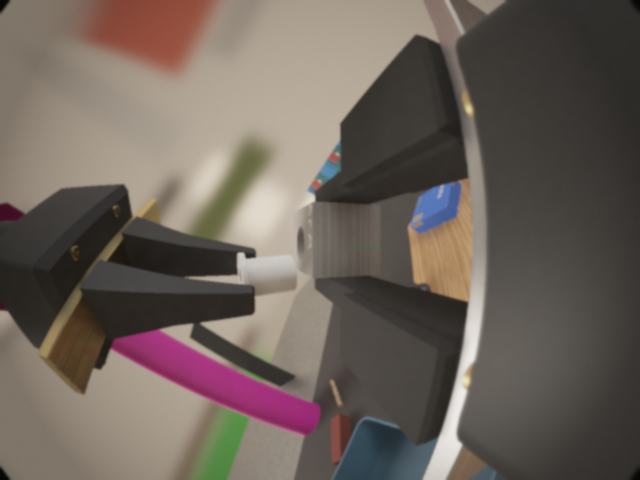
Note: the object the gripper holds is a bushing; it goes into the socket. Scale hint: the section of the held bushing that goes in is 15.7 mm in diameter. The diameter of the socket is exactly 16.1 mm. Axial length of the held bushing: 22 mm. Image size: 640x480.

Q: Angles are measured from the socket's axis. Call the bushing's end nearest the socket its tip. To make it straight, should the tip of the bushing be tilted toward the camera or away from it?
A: The tip should be tilted 8° toward the camera.

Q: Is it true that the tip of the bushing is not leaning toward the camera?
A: Yes

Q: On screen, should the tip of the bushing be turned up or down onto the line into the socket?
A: down

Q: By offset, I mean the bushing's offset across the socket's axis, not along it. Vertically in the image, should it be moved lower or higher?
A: Higher

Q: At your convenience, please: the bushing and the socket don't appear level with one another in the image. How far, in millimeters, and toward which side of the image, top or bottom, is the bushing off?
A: Toward the bottom, 12.5 mm
